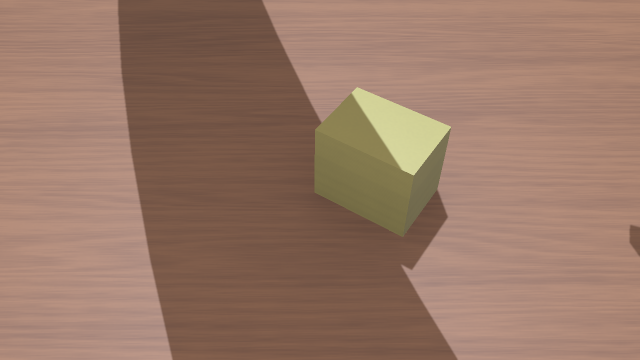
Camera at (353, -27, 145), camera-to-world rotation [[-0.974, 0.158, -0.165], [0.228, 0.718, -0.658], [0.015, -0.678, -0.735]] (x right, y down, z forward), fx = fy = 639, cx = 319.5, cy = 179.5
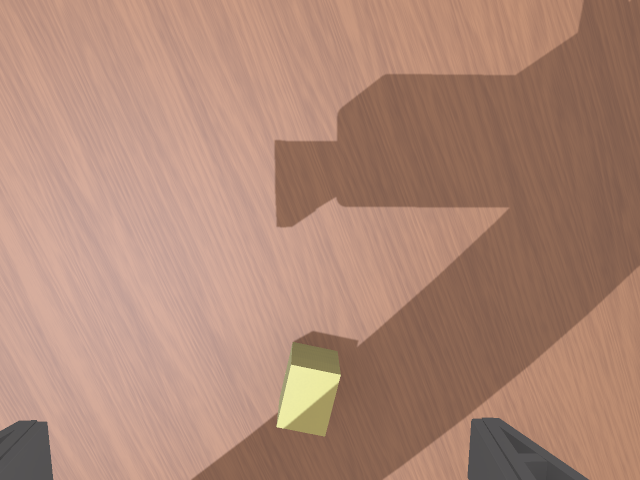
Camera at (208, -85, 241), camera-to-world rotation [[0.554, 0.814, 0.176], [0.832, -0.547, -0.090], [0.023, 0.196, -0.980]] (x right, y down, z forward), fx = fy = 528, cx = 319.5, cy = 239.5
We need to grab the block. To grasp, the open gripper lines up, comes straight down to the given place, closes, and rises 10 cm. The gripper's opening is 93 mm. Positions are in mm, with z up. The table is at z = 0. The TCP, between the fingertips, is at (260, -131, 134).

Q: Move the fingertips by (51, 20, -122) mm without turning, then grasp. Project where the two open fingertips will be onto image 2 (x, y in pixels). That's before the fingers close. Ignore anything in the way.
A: (282, 356) and (482, 356)

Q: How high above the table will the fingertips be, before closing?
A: 12 mm

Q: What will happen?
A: A finger catches its edge, and pushes it aside.

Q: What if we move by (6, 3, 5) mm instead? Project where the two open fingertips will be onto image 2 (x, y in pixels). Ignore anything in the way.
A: (69, 476) and (501, 473)

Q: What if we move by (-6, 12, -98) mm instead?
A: (182, 279) and (415, 279)

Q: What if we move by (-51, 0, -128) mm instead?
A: (114, 195) and (325, 196)
